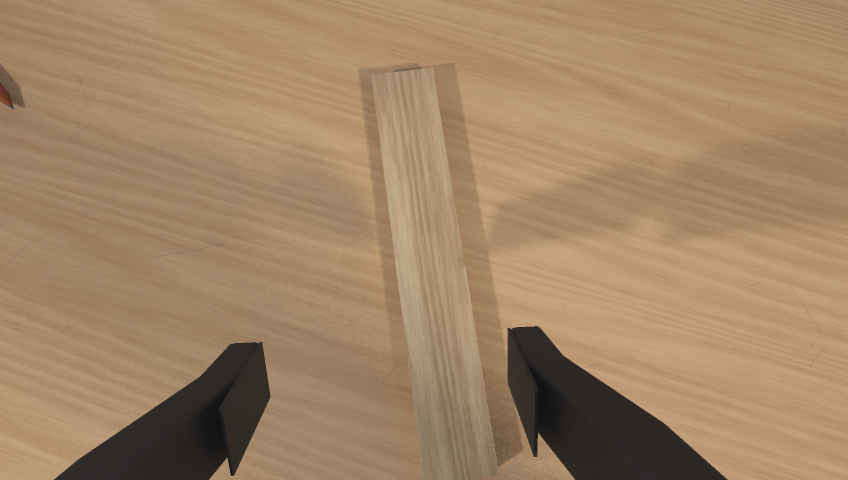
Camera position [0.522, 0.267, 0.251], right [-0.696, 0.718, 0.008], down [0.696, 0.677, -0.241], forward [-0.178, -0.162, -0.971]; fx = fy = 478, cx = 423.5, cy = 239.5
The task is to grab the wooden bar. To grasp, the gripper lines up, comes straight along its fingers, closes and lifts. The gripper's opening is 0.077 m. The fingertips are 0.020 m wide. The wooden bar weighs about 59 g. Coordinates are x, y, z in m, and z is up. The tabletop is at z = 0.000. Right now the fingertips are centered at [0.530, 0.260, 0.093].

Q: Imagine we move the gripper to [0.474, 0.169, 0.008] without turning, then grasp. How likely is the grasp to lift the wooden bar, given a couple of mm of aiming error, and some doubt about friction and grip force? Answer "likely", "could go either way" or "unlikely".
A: unlikely
